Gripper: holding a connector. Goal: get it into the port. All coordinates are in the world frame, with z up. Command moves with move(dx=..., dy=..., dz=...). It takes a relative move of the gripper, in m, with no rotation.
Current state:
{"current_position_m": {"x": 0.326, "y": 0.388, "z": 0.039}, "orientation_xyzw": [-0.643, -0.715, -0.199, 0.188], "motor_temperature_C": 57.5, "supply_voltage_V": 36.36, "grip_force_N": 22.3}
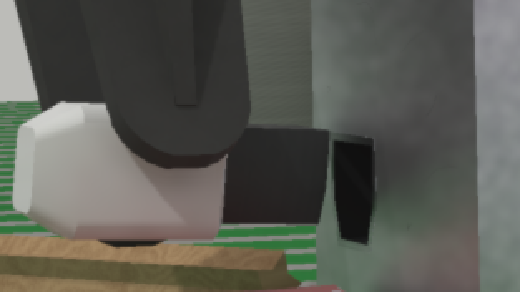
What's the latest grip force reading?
22.3 N
